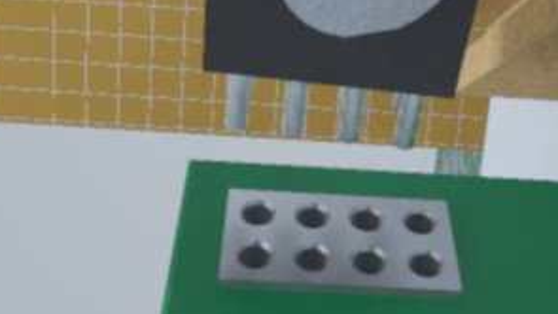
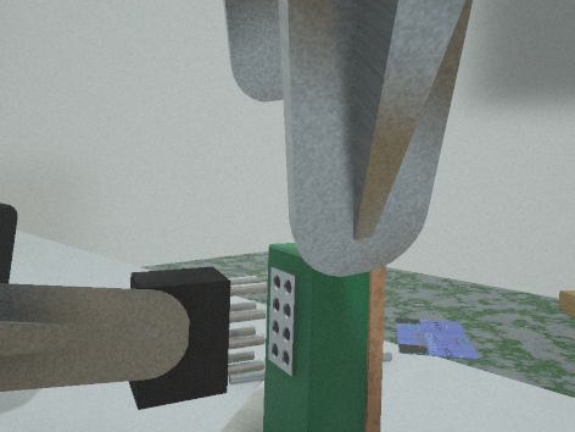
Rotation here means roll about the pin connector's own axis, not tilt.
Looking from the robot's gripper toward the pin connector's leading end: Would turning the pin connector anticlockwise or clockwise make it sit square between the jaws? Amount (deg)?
Anticlockwise, 17°
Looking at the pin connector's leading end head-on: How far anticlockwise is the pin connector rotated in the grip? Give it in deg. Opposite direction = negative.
17
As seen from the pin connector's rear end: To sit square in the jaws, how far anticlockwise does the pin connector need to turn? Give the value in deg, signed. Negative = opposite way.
17
